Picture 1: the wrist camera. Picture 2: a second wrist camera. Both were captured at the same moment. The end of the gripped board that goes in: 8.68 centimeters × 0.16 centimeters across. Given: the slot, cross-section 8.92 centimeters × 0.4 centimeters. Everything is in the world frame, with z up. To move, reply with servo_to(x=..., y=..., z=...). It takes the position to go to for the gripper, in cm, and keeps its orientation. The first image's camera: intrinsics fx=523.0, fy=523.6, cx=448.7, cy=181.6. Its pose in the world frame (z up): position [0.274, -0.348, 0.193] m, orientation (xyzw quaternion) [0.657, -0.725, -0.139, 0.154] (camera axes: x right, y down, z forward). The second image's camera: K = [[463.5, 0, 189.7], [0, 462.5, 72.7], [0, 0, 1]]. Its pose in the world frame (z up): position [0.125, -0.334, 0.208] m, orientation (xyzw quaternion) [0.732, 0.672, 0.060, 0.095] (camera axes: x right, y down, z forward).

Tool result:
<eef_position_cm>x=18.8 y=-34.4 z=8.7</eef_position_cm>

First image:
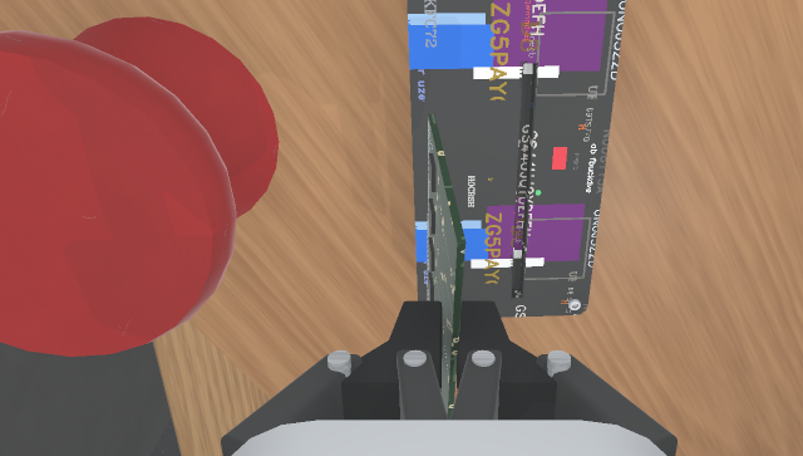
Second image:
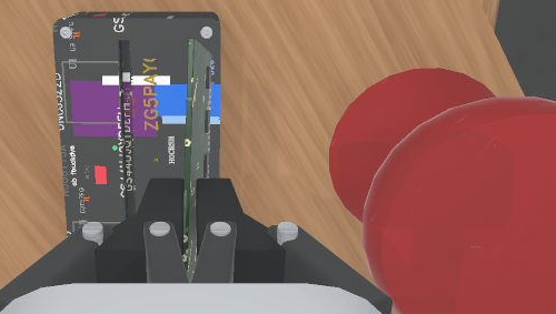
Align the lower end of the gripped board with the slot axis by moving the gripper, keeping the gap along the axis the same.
servo_to(x=18.6, y=-37.7, z=8.7)
